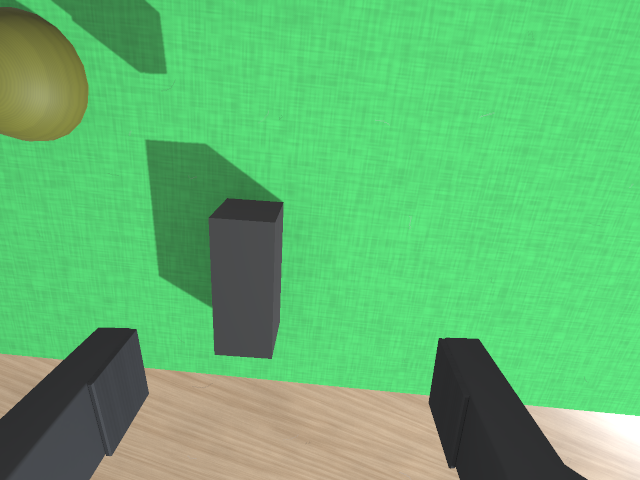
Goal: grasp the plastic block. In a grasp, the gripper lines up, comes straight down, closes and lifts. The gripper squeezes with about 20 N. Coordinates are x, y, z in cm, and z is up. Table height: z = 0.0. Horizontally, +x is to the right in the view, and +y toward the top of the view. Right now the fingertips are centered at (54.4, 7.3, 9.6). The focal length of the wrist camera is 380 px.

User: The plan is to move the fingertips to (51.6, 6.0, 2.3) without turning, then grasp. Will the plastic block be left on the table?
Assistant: No

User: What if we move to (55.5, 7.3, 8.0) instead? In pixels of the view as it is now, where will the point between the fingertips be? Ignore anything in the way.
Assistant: (327, 331)

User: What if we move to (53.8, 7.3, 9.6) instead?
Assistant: (265, 366)

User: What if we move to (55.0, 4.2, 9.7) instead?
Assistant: (309, 452)
